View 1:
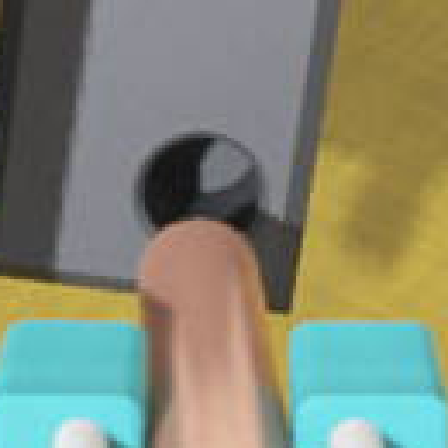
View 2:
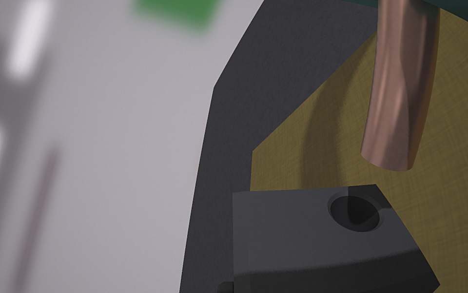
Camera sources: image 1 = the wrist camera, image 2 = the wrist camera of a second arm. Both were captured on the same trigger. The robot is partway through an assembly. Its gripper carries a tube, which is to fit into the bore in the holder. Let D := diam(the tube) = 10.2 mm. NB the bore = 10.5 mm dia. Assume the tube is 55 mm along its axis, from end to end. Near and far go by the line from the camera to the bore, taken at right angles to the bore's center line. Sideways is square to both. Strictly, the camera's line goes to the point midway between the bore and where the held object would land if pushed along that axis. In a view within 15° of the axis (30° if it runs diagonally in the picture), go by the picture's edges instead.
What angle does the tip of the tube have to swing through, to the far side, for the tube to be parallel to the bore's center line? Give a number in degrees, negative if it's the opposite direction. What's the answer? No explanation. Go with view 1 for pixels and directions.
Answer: 0.7
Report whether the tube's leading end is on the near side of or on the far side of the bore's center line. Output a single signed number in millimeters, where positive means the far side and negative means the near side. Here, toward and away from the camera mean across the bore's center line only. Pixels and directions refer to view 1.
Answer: 3.1
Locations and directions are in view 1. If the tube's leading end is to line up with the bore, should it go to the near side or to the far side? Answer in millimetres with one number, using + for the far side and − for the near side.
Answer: -3.1
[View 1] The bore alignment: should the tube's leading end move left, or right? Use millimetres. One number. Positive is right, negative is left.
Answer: 0.1
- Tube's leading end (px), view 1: (198, 276)
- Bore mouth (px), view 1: (201, 196)
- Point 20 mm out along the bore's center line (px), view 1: (199, 276)
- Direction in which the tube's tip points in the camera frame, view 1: [-0.03, -0.35, 0.94]
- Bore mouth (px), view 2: (356, 209)
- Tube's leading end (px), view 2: (387, 156)
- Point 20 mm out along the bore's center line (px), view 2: (385, 111)
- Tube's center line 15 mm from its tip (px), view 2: (404, 70)
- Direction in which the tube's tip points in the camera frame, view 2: [0.01, 0.90, 0.43]
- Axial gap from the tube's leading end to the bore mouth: 11.7 mm
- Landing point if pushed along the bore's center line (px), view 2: (369, 207)
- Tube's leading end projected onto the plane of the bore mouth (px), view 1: (199, 230)
